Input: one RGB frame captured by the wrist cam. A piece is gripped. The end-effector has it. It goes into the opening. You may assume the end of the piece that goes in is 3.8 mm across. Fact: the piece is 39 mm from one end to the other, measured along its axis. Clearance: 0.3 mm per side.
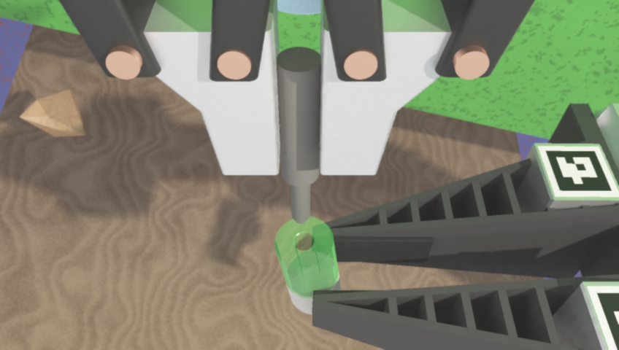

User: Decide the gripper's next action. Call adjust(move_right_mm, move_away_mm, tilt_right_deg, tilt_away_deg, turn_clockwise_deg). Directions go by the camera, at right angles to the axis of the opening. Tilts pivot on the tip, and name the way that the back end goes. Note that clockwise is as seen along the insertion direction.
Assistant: adjust(-0.4, -2.0, -8, -5, 0)
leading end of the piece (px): (300,219)
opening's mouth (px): (303,241)
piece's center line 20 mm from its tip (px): (299,148)
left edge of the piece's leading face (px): (294,219)
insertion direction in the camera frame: [0.12, 0.61, 0.78]
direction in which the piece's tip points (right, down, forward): [0.00, 0.70, 0.71]
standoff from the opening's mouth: 5 mm
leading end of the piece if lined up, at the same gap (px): (300,227)
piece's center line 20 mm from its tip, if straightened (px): (286,158)
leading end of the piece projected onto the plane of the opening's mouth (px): (303,232)
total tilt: 9°
